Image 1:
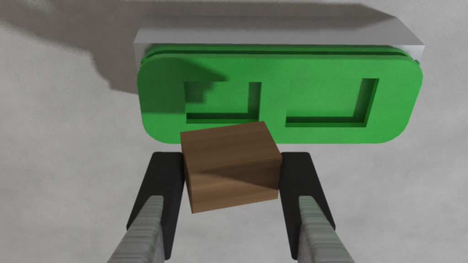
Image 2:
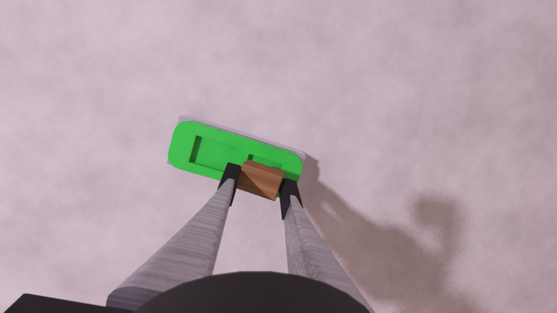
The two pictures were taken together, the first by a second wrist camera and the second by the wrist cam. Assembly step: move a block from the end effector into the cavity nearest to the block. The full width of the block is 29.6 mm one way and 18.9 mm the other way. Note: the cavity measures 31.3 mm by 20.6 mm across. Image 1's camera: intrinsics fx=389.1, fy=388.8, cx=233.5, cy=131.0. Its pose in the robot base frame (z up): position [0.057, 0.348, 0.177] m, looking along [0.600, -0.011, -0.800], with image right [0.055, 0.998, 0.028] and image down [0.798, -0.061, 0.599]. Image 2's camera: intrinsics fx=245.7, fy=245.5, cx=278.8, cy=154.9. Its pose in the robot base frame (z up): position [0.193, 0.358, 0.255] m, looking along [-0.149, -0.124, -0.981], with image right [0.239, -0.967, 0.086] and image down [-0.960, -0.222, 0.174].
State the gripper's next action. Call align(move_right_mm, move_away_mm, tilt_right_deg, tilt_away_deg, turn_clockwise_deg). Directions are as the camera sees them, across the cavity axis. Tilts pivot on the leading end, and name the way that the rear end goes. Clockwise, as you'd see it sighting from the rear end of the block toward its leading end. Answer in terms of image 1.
align(0.1, -0.9, -12, -1, 1)
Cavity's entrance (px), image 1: [222, 103]
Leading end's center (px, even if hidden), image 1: [222, 146]
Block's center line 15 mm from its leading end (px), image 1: [232, 174]
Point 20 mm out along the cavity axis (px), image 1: [222, 132]
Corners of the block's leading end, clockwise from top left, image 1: [181, 132], [262, 121], [259, 159], [184, 170]
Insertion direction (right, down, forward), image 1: [-0.03, -0.60, 0.80]
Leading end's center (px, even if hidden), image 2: [263, 176]
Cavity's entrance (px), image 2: [262, 169]
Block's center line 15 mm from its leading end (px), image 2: [260, 180]
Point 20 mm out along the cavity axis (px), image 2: [263, 175]
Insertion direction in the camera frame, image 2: [-0.09, -0.17, 0.98]
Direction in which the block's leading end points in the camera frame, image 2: [0.11, -0.10, 0.99]
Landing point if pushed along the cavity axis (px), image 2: [263, 168]
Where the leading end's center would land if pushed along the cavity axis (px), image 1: [222, 105]
